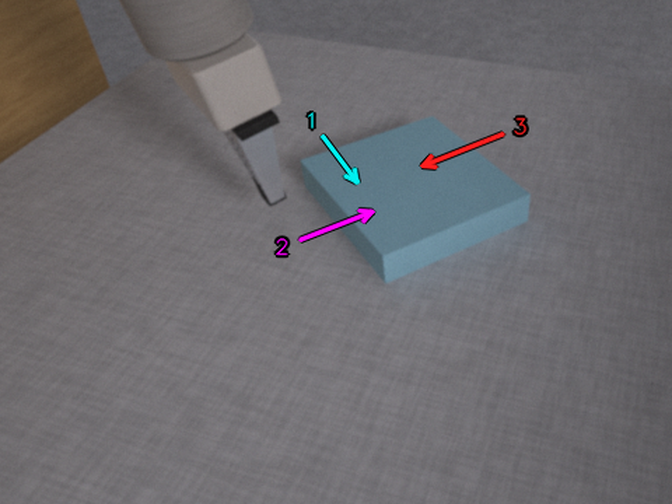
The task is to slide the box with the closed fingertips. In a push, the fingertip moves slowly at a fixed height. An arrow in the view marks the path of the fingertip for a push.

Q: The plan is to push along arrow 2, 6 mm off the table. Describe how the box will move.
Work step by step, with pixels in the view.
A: The push goes from (300, 239) to (372, 211).
In the view, it goes mostly right.
The center of mass is at (411, 190). Projected to the push's height, it's at (412, 196).
The push's line passes through the center of mass.
Pushing right, through the center of mass, slides it with almost no turn.
Answer: It slides along with almost no turn.
